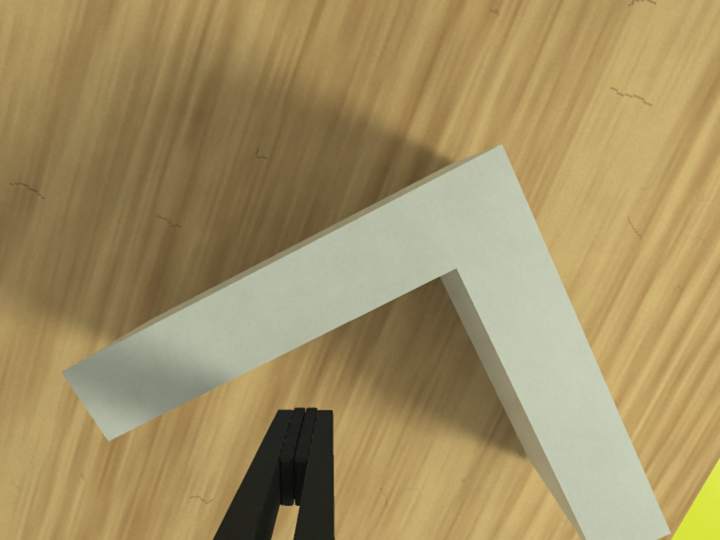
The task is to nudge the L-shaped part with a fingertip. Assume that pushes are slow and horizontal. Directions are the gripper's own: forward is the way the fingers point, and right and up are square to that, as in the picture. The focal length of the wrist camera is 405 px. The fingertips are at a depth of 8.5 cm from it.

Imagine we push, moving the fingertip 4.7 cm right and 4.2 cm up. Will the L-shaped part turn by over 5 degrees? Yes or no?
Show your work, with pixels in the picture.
The push goes from (306, 426) to (550, 227).
In the picture, it goes mostly right.
The center of mass is at (407, 322). Projected to the push's height, it's at (414, 340).
The push's line passes through the center of mass.
Pushing right, through the center of mass, slides it with almost no turn.
Answer: No
